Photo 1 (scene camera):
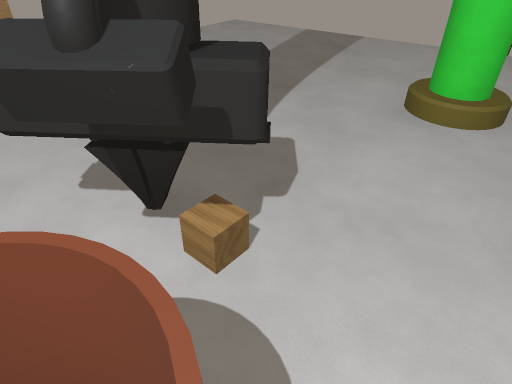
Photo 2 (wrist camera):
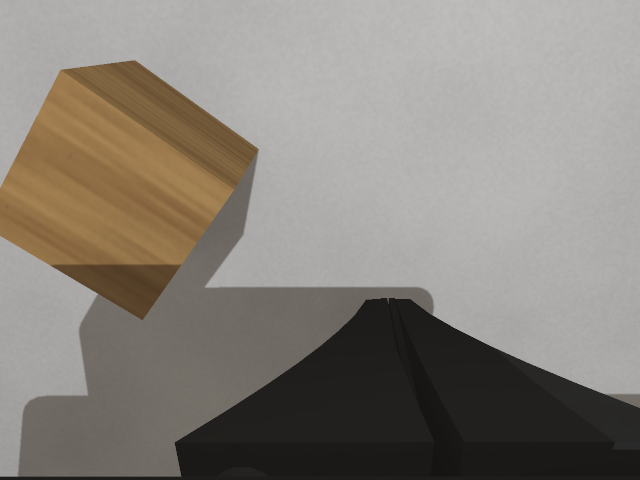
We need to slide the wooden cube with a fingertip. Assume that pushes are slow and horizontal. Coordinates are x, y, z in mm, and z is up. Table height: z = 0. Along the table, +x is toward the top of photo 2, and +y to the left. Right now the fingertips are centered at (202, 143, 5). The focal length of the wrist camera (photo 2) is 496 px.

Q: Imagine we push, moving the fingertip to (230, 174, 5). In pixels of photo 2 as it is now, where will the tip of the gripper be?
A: (205, 179)

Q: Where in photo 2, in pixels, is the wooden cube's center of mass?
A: (138, 182)

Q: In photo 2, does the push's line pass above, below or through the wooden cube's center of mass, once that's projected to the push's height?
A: Above it

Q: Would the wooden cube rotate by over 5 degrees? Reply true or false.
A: true
